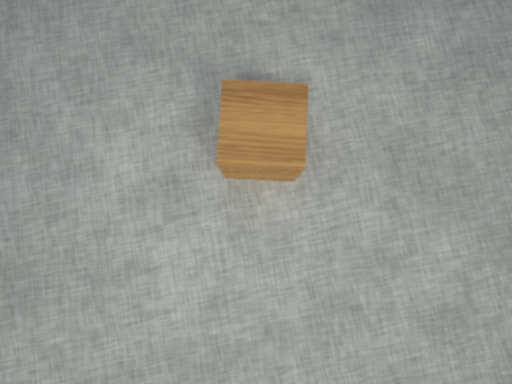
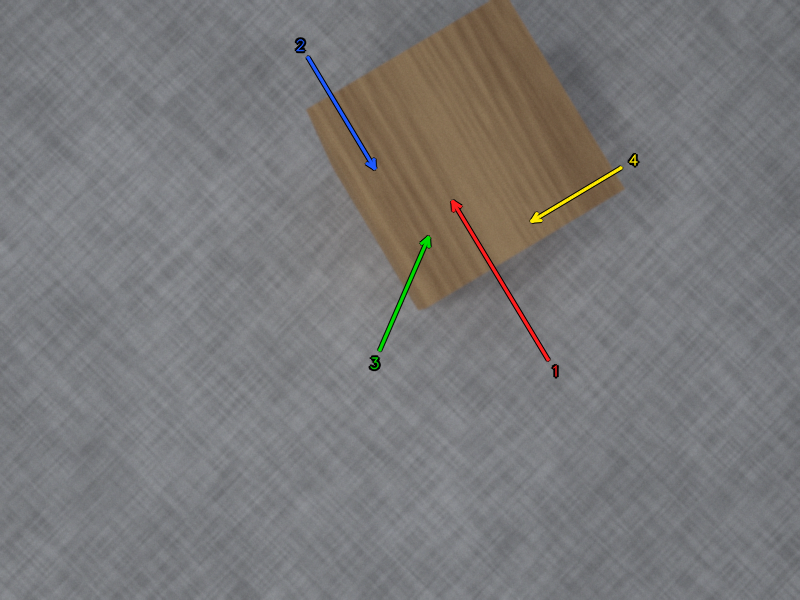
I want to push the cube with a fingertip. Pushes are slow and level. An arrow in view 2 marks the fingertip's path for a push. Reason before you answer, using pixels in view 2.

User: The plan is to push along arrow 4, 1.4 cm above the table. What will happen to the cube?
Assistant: Center of mass: (454, 176)
Path: (620, 167) to (532, 221)
Looking along the push, its line passes 2.5 cm left of the center of mass.
Pushing on the left turns it clockwise.
Answer: It slides, and turns clockwise by about 15° (seen from above).
